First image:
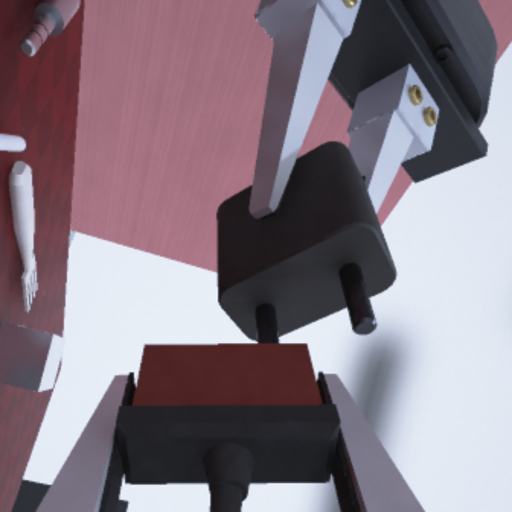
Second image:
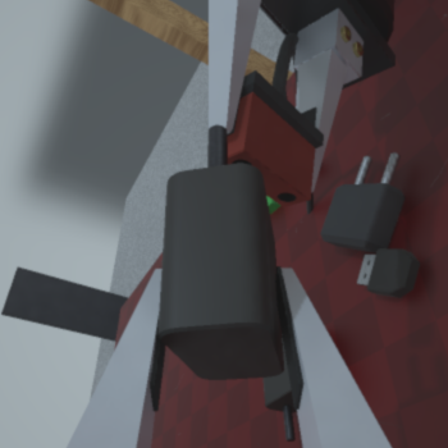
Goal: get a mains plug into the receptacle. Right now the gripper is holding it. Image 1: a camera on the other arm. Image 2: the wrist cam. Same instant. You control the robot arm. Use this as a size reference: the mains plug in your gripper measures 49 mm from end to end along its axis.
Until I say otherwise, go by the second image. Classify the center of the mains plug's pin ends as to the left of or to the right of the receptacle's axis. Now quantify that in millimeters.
left, 11.0 mm

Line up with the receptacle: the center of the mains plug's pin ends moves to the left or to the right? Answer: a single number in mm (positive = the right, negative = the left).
+11.0

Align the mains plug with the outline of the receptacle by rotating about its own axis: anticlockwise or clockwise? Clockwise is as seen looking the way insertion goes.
anticlockwise

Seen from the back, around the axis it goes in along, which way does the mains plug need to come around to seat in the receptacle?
Counterclockwise

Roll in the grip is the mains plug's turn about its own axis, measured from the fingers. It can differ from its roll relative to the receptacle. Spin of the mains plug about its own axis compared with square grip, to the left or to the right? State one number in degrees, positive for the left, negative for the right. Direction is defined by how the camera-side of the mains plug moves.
+12

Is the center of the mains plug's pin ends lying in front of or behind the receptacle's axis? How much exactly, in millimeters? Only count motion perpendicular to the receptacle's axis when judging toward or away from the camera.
in front, 12.7 mm

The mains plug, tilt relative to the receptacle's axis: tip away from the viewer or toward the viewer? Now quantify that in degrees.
away, 9°

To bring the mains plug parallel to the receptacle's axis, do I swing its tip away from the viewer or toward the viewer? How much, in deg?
toward, 9°

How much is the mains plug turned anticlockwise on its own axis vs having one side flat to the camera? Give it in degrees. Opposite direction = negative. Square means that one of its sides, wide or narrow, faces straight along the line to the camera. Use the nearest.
+10

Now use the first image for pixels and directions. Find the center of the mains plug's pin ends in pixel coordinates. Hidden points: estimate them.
[316, 348]

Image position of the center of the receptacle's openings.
[225, 364]

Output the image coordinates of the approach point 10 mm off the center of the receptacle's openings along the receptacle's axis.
[224, 334]

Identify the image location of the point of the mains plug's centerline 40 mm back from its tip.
[294, 224]

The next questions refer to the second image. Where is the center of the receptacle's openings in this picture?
[265, 182]

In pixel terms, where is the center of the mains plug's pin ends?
[225, 158]

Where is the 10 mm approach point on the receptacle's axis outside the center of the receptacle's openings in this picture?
[261, 215]

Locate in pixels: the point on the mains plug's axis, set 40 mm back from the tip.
[228, 313]

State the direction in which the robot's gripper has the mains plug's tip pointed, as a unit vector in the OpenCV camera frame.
[-0.02, -0.89, 0.46]

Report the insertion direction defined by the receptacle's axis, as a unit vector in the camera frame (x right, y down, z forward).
[0.14, -0.94, 0.32]

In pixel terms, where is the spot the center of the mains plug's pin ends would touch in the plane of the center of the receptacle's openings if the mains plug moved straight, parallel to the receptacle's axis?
[227, 149]

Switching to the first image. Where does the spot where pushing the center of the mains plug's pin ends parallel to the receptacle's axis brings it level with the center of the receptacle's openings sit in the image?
[318, 357]

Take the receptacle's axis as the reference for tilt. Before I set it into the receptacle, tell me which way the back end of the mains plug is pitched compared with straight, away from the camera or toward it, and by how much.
Toward the camera by 12°
